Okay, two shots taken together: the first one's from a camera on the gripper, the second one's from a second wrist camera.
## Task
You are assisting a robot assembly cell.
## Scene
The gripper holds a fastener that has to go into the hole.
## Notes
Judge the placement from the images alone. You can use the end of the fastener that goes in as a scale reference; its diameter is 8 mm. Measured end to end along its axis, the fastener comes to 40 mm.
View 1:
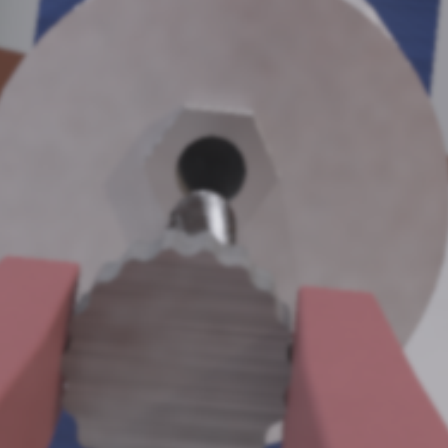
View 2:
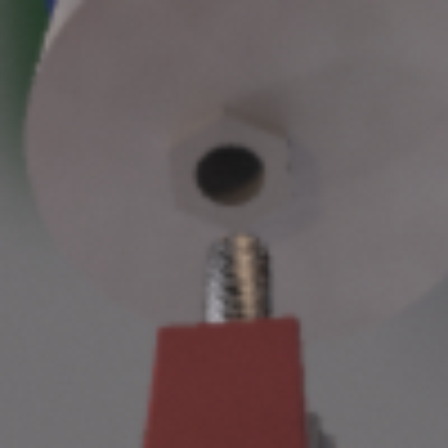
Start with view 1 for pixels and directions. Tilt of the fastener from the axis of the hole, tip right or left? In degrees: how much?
0°
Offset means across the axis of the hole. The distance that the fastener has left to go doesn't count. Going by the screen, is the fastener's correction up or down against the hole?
The correction is up on the screen.
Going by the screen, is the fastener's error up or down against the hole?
The error is down on the screen.
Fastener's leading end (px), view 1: [202, 225]
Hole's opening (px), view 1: [210, 171]
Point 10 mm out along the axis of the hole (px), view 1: [207, 192]
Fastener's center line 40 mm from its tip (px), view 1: [177, 366]
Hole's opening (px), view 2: [230, 175]
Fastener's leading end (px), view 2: [238, 260]
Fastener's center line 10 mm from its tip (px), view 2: [237, 310]
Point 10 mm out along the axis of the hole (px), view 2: [229, 216]
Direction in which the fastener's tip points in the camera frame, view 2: [0.01, -0.50, 0.87]
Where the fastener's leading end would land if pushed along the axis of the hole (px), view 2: [239, 174]
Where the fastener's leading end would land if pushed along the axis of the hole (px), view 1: [210, 180]
